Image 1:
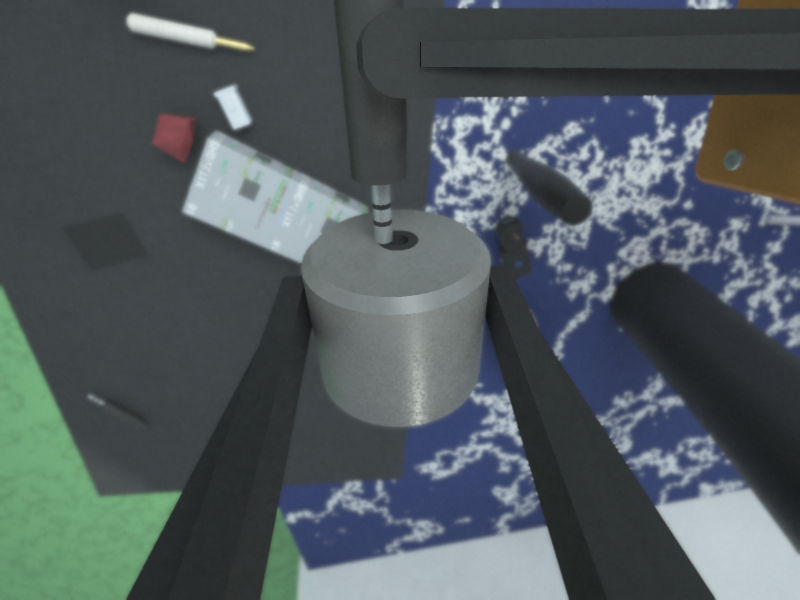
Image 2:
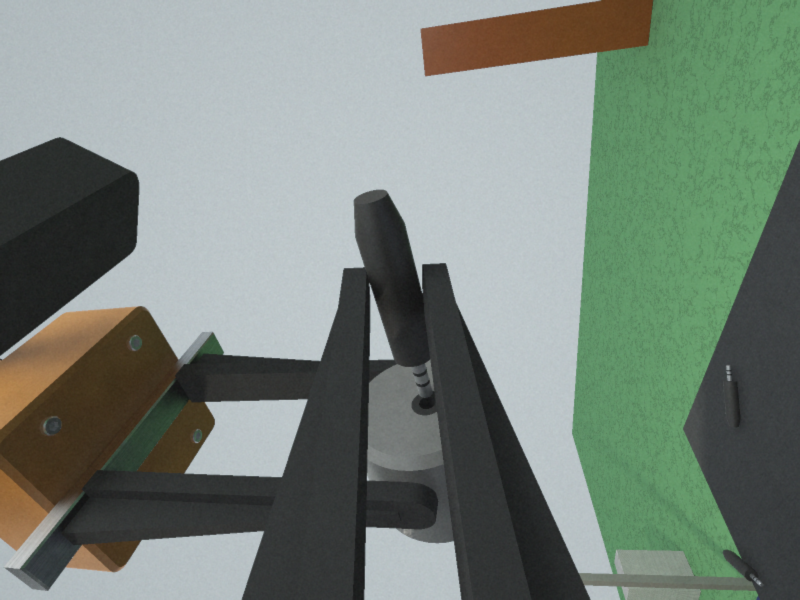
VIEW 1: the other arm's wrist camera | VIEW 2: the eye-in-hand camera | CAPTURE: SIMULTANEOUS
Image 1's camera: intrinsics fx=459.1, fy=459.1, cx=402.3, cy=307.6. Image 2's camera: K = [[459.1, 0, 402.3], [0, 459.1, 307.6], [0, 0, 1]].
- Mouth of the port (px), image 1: (398, 240)
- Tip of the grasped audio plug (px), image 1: (383, 241)
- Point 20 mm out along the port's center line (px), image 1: (394, 139)
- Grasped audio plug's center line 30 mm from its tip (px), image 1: (373, 77)
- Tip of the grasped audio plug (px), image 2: (426, 394)
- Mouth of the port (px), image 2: (427, 402)
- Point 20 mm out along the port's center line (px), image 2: (409, 340)
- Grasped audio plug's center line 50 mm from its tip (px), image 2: (374, 212)
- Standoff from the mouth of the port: 0.1 mm
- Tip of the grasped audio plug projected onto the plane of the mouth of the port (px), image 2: (426, 394)
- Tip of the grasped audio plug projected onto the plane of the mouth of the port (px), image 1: (384, 242)

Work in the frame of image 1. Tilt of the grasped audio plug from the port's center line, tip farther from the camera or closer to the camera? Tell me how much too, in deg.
0.0°

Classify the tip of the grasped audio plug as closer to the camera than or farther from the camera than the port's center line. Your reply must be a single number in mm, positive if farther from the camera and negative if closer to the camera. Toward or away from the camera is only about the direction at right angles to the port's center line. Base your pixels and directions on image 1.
-0.6

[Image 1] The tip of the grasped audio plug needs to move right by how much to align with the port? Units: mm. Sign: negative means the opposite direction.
2.9

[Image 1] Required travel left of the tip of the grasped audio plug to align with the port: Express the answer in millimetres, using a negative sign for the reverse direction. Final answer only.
-2.9

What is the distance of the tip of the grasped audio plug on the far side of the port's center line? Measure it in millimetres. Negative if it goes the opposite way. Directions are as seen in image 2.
2.9

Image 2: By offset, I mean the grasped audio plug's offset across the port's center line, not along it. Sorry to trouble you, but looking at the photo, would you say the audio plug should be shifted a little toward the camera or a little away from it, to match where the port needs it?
toward

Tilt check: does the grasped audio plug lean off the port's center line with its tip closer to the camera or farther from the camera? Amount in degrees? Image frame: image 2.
0.0°
